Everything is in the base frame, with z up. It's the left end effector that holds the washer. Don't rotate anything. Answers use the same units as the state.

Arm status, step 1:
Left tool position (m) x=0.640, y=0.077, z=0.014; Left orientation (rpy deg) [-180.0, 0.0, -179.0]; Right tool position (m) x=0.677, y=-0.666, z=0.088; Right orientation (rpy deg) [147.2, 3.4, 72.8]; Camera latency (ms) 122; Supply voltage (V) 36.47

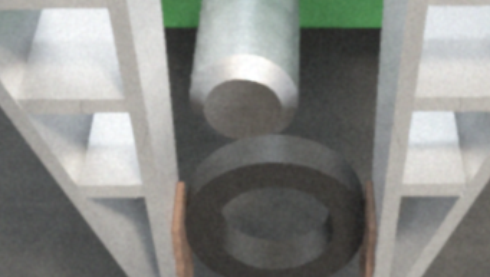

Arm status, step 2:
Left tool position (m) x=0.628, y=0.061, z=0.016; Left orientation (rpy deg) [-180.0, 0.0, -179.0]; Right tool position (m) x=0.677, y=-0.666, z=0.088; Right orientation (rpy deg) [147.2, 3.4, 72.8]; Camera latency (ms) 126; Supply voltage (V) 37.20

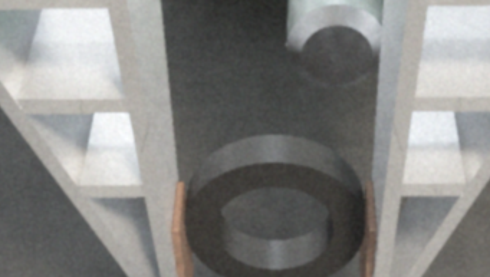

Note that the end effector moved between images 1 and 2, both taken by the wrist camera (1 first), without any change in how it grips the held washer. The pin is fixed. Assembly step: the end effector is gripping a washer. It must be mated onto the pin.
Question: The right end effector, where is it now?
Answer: x=0.677, y=-0.666, z=0.088
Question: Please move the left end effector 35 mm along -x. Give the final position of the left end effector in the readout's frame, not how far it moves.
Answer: x=0.593, y=0.061, z=0.016
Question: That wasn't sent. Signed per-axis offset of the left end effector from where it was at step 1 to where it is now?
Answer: x=-0.012, y=-0.016, z=0.002
